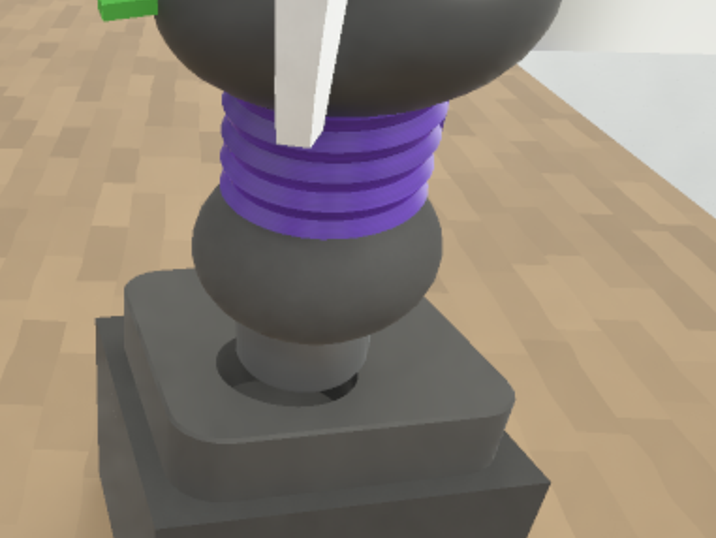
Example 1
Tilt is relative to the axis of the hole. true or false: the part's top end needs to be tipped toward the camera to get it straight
false
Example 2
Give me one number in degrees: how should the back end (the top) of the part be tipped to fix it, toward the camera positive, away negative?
-10°
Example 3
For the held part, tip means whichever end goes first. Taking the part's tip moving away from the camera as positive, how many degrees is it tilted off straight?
10°
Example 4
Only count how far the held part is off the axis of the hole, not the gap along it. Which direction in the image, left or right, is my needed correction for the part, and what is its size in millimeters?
Left, 2.3 mm
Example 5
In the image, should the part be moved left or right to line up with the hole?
Left
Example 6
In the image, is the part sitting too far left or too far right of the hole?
Right
